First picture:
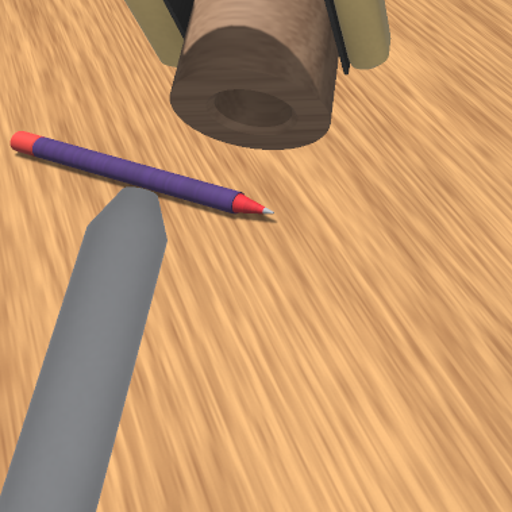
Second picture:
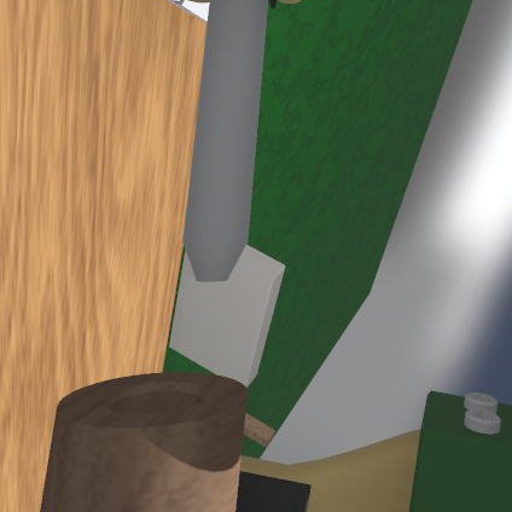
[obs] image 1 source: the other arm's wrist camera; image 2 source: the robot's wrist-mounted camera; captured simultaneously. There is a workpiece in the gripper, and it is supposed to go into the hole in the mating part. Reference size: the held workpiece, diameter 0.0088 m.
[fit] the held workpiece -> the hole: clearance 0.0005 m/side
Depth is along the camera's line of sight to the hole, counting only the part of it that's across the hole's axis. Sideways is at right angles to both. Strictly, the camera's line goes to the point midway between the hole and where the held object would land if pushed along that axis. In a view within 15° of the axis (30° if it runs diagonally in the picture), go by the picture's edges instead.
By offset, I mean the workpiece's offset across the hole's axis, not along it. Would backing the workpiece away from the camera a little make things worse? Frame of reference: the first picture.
Yes
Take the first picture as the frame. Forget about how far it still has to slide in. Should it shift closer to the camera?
Yes
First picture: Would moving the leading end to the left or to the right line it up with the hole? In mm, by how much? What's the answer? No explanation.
right, 10.8 mm
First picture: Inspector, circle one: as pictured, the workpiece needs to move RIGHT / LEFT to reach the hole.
Right
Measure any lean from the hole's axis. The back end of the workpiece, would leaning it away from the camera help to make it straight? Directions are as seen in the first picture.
No
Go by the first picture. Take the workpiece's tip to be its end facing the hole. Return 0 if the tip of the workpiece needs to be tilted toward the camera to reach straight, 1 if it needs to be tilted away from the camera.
1
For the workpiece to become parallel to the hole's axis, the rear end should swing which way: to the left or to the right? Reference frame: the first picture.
right
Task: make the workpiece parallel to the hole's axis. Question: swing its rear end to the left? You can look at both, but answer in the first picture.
no
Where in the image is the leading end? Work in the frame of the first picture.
[139, 193]
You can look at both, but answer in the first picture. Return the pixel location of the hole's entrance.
[252, 113]
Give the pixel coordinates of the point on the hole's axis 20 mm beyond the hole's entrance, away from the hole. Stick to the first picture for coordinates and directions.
[225, 259]
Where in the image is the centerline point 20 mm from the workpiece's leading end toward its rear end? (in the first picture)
[90, 361]
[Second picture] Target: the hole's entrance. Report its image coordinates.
[157, 396]
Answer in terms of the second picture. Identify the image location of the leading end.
[211, 280]
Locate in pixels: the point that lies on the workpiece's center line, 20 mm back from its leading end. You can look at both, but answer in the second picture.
[225, 139]
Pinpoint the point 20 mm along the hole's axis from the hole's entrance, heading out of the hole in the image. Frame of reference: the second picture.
[180, 220]
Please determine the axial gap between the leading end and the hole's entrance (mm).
11.4 mm
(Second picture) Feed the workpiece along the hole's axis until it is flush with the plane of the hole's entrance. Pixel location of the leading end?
[201, 368]
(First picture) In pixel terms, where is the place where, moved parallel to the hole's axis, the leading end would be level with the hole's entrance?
[160, 114]
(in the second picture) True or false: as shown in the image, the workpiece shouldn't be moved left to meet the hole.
False
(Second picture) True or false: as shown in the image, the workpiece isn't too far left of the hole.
True
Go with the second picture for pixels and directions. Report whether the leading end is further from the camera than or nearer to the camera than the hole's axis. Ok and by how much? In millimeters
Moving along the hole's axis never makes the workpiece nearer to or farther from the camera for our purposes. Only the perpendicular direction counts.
further, 11.1 mm
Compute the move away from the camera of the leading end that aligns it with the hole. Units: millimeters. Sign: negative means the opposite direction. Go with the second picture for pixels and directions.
-11.1
